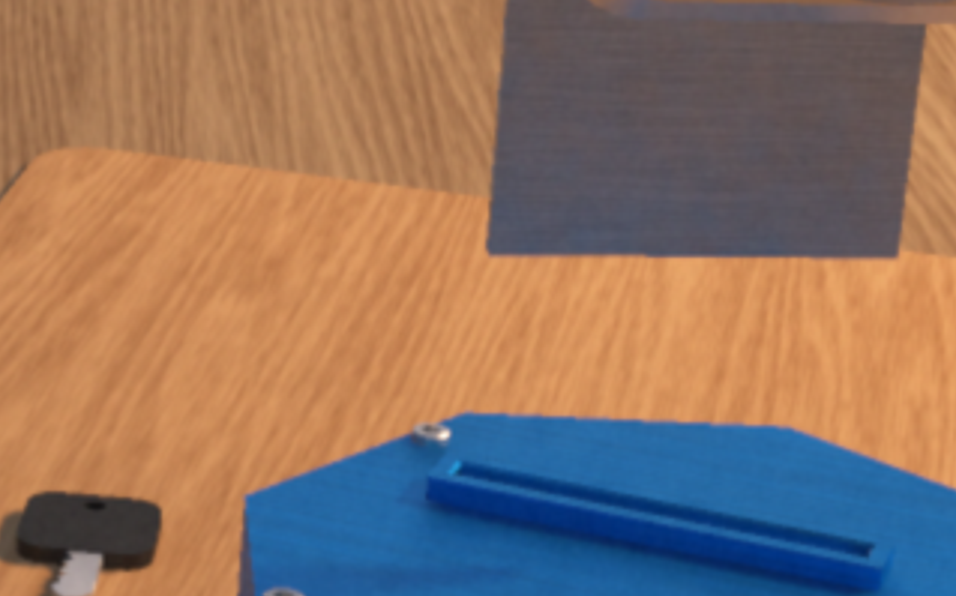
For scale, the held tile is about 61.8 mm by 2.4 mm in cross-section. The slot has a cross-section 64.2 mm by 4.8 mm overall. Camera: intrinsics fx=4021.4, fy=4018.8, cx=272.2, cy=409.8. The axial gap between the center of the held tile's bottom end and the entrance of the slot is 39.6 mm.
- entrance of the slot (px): (659, 508)
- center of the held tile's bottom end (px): (692, 254)
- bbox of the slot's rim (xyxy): [451, 461, 872, 556]
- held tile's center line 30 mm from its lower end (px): (712, 60)
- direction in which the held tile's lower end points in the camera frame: [-0.06, 0.92, 0.38]
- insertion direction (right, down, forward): [-0.07, 0.92, 0.38]
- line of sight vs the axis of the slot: 67°
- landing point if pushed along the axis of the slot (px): (664, 500)
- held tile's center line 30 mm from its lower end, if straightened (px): (715, 60)
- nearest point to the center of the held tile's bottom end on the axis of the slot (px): (687, 261)
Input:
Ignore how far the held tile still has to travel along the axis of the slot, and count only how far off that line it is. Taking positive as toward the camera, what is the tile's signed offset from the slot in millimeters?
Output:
-3.3 mm
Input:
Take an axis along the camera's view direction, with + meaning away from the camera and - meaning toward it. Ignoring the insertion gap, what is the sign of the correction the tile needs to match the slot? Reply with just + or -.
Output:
-
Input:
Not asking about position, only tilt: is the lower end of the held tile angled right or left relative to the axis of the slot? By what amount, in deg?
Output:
right, 1°
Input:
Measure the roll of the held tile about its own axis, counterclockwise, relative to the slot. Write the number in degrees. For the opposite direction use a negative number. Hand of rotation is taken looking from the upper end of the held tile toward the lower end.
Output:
27
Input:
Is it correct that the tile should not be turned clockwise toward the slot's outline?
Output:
No
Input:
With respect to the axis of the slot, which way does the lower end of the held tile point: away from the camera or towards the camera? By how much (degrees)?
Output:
0°
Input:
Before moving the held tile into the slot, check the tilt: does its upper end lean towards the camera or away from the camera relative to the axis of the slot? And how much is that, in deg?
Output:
0°
